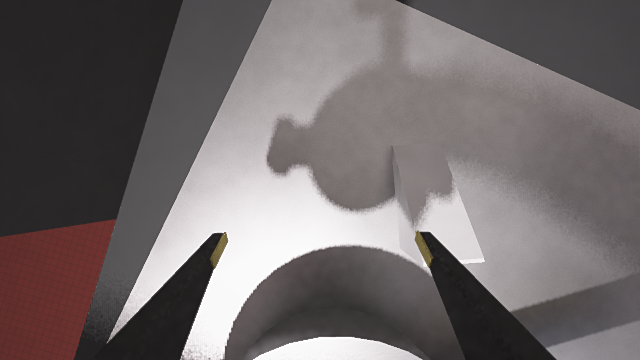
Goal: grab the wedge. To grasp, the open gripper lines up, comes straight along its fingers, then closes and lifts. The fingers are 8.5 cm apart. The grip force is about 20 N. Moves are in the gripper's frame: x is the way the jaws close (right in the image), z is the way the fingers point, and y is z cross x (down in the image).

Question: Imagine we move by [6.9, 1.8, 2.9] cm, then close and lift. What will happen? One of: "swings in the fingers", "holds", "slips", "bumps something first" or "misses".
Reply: holds

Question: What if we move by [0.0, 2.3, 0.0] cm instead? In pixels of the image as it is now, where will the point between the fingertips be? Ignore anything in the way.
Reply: [321, 271]

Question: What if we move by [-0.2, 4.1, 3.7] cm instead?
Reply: [318, 245]
